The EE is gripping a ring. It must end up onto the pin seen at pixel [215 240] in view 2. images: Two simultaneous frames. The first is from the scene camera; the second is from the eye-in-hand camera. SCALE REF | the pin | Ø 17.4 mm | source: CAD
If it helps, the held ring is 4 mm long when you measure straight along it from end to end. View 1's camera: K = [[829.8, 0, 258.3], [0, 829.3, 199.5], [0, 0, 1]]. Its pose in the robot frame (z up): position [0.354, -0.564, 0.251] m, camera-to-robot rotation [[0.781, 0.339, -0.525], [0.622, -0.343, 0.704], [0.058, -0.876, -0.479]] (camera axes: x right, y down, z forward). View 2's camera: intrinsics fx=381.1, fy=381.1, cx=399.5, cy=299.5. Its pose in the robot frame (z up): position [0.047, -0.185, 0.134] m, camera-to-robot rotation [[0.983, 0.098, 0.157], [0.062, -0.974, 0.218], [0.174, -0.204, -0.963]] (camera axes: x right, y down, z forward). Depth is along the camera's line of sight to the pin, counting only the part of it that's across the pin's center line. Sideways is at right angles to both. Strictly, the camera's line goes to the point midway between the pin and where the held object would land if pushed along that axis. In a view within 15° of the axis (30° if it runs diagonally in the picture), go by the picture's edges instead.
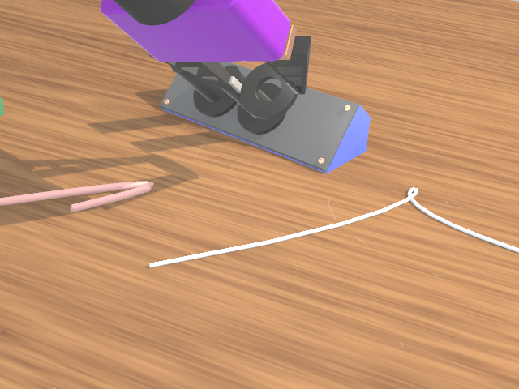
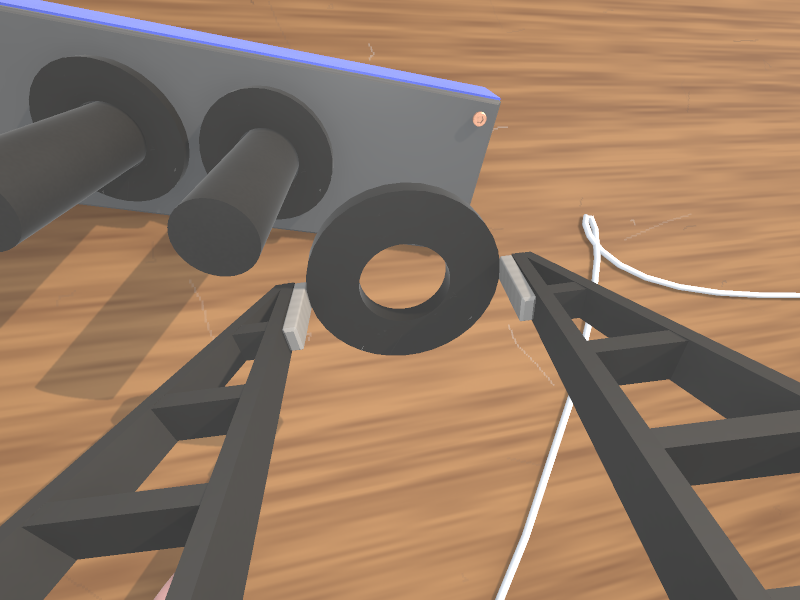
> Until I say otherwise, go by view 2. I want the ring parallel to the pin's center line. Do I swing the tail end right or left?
left
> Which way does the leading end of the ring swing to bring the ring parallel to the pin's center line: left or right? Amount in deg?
right, 2.2°
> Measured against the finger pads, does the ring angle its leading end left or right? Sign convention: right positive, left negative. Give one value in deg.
-3.1
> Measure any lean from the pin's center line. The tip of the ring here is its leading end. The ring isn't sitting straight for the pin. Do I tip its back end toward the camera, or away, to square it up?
Away
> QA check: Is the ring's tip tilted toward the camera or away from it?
The tip is tilted 2.6° away from the camera.
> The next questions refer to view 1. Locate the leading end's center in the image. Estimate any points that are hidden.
(270, 92)
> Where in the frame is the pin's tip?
(228, 77)
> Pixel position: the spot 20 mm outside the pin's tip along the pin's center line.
(214, 63)
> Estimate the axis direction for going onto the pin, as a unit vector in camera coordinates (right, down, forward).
[0.43, 0.31, 0.85]
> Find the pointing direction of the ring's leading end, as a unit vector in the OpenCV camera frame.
[0.38, 0.33, 0.86]
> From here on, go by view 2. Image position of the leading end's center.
(402, 273)
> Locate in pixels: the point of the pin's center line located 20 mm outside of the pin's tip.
(174, 301)
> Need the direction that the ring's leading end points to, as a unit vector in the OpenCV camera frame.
[-0.12, -0.58, 0.81]
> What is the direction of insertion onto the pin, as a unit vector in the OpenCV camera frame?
[-0.07, -0.61, 0.79]
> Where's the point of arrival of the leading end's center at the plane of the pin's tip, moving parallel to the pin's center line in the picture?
(401, 265)
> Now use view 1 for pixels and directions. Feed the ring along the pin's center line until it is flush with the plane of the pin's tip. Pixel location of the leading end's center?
(272, 94)
